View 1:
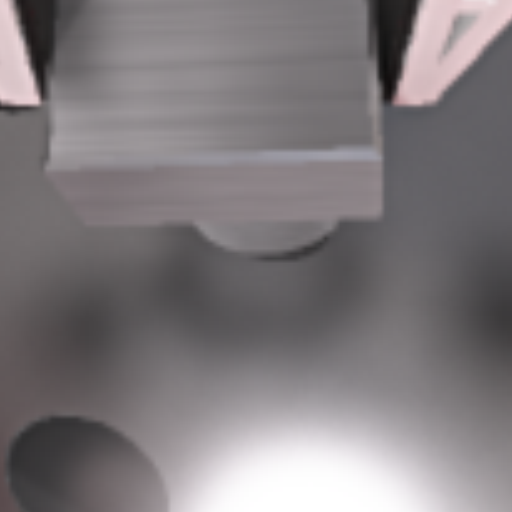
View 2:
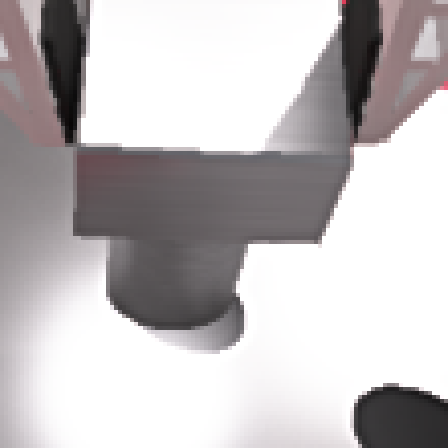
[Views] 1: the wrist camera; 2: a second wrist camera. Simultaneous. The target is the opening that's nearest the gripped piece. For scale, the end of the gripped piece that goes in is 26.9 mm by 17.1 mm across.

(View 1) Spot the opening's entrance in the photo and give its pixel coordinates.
(253, 197)
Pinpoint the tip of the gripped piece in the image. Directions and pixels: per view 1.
(266, 205)
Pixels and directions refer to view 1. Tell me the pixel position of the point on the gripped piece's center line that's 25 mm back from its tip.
(254, 164)
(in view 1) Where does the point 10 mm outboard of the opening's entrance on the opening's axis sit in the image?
(251, 181)
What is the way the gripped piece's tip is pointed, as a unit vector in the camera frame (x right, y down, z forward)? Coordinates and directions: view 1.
[0.10, 0.35, 0.93]
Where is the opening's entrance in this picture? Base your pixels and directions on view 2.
(180, 301)
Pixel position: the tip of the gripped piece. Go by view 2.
(169, 291)
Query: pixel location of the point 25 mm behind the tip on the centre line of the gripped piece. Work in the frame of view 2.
(179, 239)
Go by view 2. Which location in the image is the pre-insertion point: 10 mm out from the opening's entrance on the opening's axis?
(182, 281)
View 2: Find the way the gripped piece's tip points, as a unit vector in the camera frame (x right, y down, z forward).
[-0.10, 0.53, 0.84]
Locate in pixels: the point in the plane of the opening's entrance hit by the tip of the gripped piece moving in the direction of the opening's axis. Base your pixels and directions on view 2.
(169, 293)
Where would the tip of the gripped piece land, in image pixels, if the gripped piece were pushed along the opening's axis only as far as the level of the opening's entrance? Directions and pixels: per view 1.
(266, 206)
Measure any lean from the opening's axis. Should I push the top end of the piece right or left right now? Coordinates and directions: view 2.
Left
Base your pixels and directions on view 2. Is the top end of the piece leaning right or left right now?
Right
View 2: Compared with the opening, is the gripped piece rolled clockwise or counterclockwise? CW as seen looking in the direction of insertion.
counterclockwise
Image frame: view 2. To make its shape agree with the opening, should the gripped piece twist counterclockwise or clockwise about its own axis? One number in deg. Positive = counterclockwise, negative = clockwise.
-30
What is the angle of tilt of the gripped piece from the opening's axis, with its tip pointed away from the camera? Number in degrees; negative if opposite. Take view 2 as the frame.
0
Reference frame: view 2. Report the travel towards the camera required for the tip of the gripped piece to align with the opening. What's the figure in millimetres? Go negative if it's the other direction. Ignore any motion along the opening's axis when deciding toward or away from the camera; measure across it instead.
+1.6
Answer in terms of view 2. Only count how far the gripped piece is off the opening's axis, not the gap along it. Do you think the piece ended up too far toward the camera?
No
